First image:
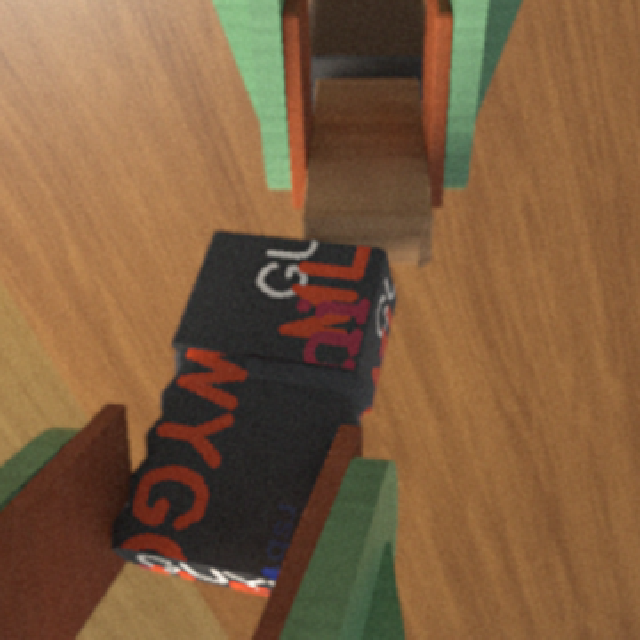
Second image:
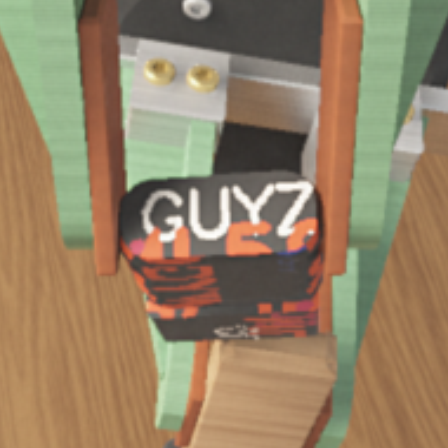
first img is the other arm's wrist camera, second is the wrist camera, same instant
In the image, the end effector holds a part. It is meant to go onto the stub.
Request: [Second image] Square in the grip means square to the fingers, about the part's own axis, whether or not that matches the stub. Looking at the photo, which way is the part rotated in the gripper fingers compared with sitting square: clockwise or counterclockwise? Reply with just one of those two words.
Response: counterclockwise
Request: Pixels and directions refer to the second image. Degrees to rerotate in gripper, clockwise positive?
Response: +2°
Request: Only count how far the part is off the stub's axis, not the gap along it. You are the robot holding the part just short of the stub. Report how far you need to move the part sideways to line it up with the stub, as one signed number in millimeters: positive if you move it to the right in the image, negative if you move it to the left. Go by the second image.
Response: +8 mm
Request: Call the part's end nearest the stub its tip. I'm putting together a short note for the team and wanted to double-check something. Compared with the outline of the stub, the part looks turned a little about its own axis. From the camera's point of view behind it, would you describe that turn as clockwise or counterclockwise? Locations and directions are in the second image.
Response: Counterclockwise
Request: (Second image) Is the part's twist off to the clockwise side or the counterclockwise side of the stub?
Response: counterclockwise
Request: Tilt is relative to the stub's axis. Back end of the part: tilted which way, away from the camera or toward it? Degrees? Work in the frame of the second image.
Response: Toward the camera, 24°
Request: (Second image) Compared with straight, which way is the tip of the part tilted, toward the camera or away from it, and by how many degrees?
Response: Away from the camera, 24°
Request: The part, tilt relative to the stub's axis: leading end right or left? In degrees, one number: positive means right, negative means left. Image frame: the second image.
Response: 7
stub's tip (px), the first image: (367, 249)
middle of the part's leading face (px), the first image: (307, 264)
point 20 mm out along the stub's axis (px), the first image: (367, 354)
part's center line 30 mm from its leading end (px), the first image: (235, 502)
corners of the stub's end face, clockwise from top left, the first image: (304, 229), (430, 229), (428, 269), (306, 269)
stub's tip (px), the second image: (281, 341)
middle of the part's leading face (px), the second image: (239, 297)
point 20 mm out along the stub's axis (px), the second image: (313, 261)
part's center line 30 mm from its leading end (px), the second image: (222, 234)
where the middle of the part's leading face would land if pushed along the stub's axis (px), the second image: (231, 321)
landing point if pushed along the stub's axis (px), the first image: (310, 235)
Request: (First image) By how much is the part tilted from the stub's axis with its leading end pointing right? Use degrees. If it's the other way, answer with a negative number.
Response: 11
